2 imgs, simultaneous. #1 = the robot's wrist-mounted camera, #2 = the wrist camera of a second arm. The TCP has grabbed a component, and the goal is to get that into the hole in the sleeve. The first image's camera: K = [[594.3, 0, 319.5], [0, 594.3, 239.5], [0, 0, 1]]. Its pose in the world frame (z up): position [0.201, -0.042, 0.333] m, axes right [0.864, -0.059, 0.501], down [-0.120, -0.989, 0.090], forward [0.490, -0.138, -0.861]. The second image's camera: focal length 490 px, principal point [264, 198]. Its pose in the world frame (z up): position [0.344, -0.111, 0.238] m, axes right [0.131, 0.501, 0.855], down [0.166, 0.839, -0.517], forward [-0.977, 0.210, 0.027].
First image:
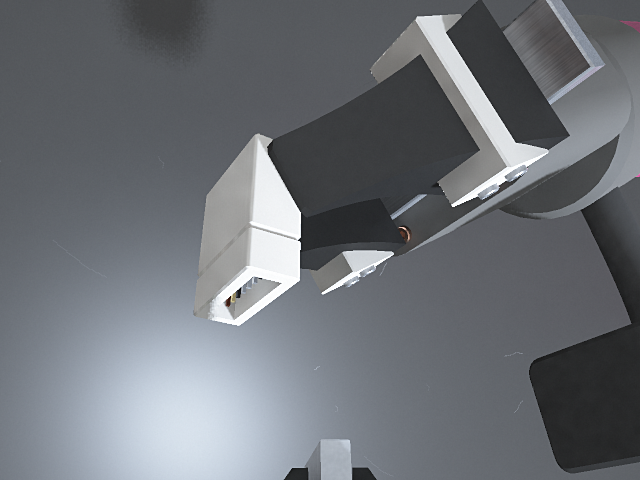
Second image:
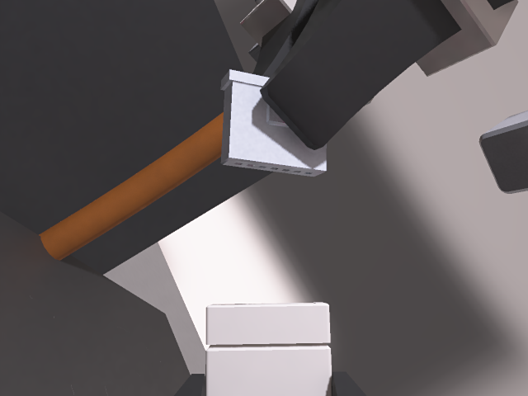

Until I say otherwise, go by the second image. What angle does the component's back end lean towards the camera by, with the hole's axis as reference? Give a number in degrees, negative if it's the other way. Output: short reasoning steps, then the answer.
If it were straight, the component would be seen about 104° from end-on
It's seen about 104° from end-on
Its back end leans 104 - 104 = 0°
Answer: 0
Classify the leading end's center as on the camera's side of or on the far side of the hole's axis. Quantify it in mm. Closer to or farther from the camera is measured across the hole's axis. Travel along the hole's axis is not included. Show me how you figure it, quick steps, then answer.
The second image: leading end at [274, 168], hole at [267, 303]
The first image: leading end at [325, 452], hole at [243, 300]
Let g be the gap along the axis, d the offset away from the second image's camera, and s the offset to the right in the second image
s ≈ 1.9 mm
In the second image it looks 26.0 mm out along the axis: 1.0 g + 0.03 d = 26.0
In the first image it looks 16.6 mm across the axis (right is positive): -0.92 d + 0.4 s = 16.6
Solving: g = 26.5 mm, d = -17.2 mm
Answer: camera's side, 17.2 mm
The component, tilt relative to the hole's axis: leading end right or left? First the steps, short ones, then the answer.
Leading end at [274, 168]
10 mm back along its center line: [275, 120]
If it were straight, that would be at [273, 120]
The difference has a component of 2.5 px right
At about 4.98 px/mm, that's 2.5 / 4.98 = 0.5 mm
Its back end leans asin(0.5 / 10) = 3° that way, so its leading end points left
Answer: left
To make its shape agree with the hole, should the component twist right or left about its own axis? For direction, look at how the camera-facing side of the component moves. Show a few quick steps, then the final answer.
Across its leading end, its midline runs from [224, 161] to [320, 174]
Matched to the hole, that would run from [222, 167] to [326, 170]
So it's rolled about 23° right
Answer: left
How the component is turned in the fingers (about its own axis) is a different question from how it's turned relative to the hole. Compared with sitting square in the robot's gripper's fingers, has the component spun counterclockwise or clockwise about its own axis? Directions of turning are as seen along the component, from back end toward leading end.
clockwise
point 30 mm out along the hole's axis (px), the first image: [231, 466]
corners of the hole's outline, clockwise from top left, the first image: [208, 315], [253, 275], [282, 283], [234, 320]
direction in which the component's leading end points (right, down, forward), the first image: [-0.02, -0.85, 0.53]
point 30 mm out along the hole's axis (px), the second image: [265, 172]
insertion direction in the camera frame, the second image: [0.02, 0.98, -0.18]
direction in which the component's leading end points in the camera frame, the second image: [-0.03, 0.98, -0.19]
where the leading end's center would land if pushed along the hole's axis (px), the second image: [277, 306]
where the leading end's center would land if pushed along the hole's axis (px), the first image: [325, 314]
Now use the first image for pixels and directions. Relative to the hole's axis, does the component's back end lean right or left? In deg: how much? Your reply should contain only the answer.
right, 1°
